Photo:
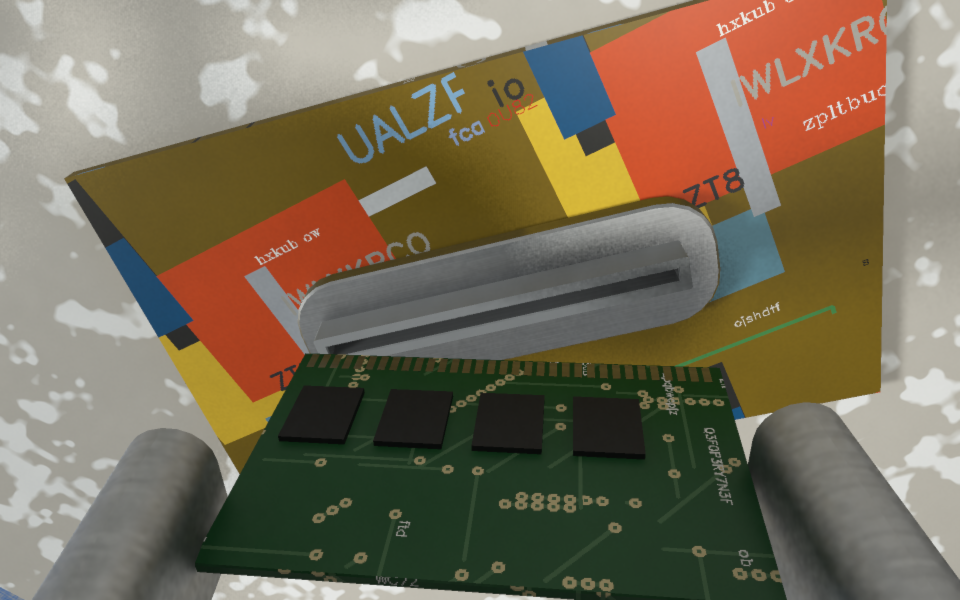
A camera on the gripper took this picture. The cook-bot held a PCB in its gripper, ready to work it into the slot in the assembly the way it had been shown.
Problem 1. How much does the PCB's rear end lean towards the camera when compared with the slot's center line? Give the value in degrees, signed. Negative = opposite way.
-1
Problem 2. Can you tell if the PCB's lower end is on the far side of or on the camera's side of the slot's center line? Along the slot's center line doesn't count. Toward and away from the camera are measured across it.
camera's side
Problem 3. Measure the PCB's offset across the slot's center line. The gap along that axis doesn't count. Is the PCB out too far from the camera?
No
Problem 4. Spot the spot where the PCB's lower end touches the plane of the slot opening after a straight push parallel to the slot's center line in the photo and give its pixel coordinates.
[504, 302]
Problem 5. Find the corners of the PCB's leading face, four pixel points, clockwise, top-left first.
[313, 352], [711, 366], [709, 374], [314, 360]
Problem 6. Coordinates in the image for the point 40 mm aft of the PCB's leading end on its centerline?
[478, 567]
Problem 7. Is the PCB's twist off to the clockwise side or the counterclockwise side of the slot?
clockwise
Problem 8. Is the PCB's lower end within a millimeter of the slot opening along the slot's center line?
no
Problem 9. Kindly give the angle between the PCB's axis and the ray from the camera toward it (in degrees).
37 deg
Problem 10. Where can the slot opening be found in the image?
[497, 315]
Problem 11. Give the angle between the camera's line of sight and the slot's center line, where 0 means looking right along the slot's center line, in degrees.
31 deg
